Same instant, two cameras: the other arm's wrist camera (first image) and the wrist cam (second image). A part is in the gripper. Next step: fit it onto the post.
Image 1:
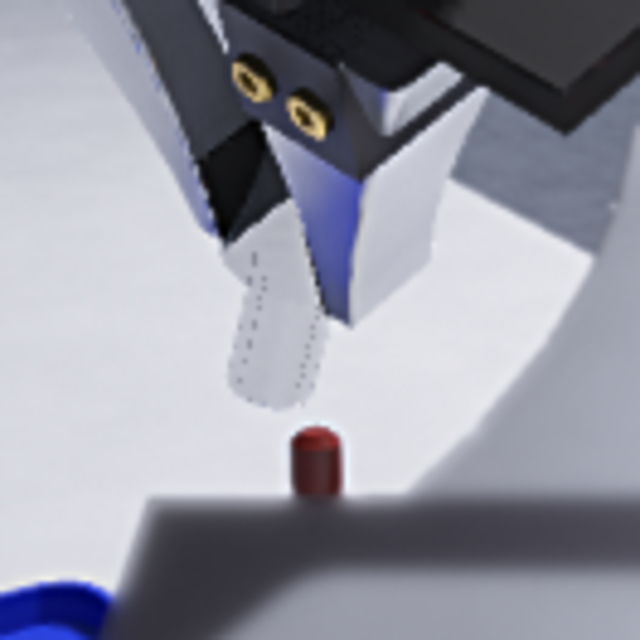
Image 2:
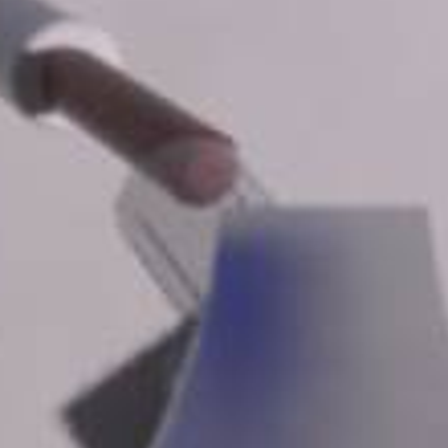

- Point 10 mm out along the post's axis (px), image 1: (312, 360)
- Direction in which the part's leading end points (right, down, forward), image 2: [-0.50, -0.54, 0.68]
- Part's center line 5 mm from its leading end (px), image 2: (204, 227)
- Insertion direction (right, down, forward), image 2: [-0.46, -0.26, 0.85]
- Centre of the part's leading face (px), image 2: (177, 193)
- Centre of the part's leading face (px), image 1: (269, 386)
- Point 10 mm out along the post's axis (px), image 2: (258, 206)
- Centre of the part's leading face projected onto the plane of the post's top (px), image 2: (144, 168)

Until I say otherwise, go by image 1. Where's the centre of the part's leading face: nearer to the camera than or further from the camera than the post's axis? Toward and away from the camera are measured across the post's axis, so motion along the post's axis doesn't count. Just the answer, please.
Nearer

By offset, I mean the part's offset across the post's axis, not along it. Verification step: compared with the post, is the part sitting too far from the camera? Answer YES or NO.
NO

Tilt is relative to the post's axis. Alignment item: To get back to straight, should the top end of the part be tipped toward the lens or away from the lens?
The top end should be tipped 14° away from the lens.

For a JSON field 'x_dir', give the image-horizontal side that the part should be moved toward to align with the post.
right

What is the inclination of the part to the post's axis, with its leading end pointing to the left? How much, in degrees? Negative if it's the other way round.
14
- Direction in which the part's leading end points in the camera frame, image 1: [-0.31, 0.84, 0.44]
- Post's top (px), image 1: (315, 430)
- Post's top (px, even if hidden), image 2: (209, 173)
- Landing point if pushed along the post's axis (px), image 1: (271, 438)
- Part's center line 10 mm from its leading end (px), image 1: (285, 322)
